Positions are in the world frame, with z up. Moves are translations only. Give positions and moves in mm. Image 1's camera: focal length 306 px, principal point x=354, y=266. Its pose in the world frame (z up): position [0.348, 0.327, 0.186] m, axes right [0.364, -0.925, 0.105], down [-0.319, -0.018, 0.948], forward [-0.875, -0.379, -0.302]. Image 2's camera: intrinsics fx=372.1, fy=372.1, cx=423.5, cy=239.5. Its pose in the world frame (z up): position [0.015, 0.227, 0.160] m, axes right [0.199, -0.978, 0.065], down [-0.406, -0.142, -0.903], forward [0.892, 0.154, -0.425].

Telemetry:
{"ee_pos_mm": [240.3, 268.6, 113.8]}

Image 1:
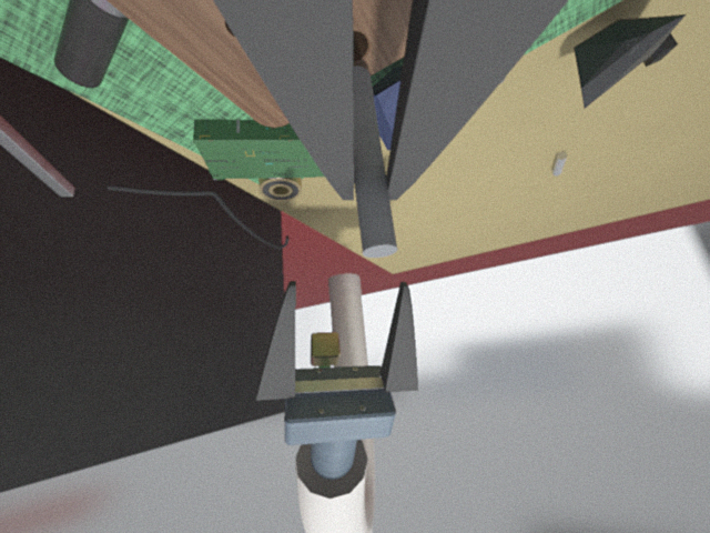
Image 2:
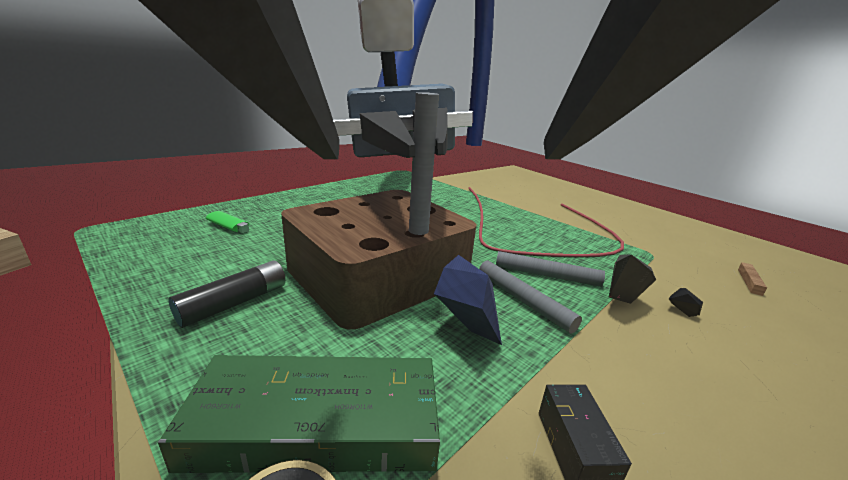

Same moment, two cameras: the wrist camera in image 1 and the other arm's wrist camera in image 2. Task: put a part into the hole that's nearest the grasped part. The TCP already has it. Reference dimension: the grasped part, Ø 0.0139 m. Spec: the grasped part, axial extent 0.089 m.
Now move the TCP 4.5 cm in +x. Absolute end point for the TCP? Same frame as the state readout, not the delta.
[285.3, 268.6, 113.8]
